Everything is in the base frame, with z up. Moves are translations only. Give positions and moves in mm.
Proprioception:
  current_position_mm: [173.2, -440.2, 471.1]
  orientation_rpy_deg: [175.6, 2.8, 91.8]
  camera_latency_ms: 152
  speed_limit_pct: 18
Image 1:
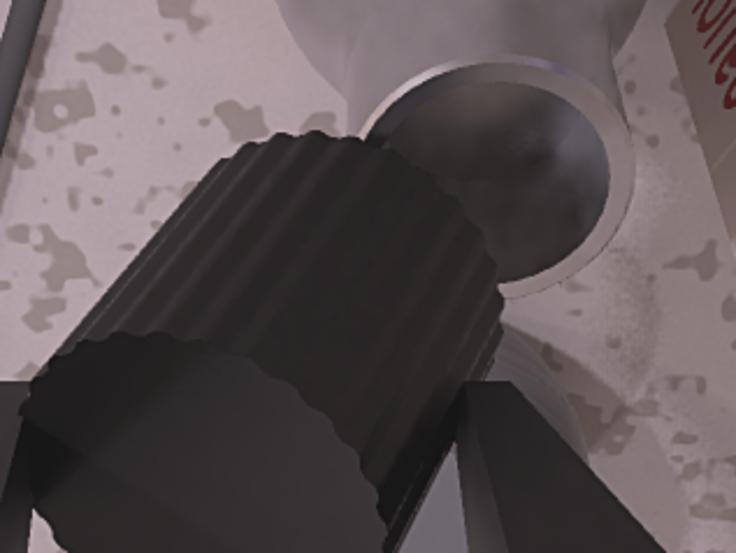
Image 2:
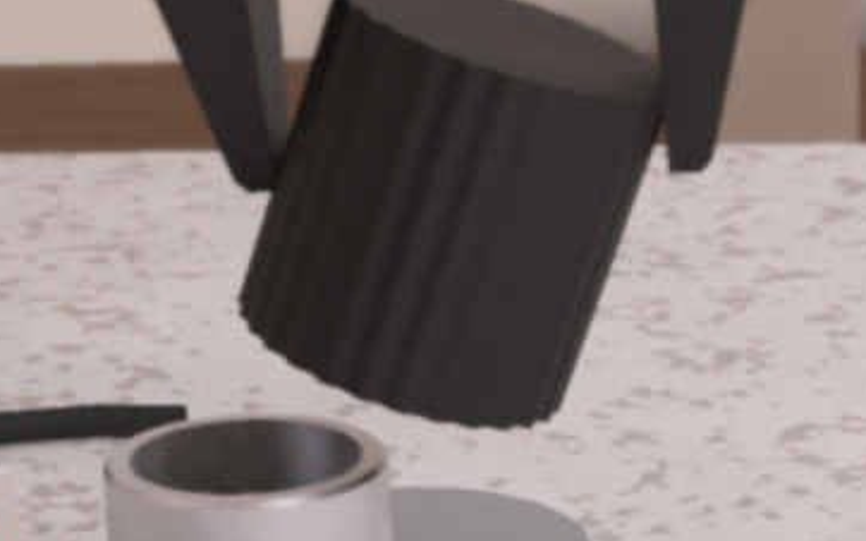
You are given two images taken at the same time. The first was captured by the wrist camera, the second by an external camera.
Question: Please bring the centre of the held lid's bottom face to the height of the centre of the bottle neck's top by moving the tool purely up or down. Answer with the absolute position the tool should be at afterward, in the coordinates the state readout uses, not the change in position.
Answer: [173.2, -440.2, 463.4]
